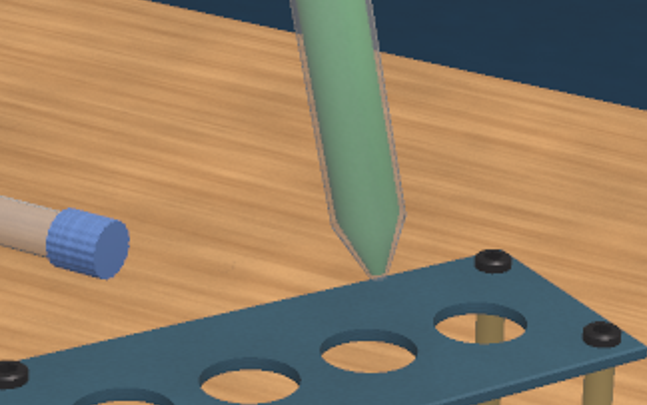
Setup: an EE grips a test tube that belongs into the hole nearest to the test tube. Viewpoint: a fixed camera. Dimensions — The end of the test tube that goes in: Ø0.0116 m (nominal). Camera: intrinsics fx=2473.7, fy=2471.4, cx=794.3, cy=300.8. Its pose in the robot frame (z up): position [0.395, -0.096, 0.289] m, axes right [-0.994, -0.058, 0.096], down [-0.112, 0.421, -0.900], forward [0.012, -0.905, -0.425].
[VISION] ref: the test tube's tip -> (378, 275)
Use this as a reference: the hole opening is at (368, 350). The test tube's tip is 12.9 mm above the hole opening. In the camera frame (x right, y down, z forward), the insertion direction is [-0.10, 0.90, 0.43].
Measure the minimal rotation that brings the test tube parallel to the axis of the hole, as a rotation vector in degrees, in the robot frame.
[8, -8, 0]

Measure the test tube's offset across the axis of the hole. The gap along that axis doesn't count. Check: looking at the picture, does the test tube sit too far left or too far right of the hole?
Too far right

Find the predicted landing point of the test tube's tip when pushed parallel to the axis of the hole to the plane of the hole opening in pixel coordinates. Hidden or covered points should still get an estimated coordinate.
(376, 349)

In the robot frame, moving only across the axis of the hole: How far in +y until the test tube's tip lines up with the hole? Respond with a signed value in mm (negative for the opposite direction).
0.6

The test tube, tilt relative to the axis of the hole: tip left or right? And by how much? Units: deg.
right, 10°

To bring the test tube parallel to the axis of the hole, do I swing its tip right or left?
left

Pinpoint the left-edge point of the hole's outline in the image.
(319, 349)

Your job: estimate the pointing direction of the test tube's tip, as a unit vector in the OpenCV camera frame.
[0.06, 0.84, 0.54]

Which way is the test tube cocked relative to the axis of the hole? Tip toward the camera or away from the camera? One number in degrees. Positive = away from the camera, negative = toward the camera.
6

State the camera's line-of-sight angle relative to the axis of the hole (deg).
63°

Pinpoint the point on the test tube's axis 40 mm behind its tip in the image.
(338, 46)
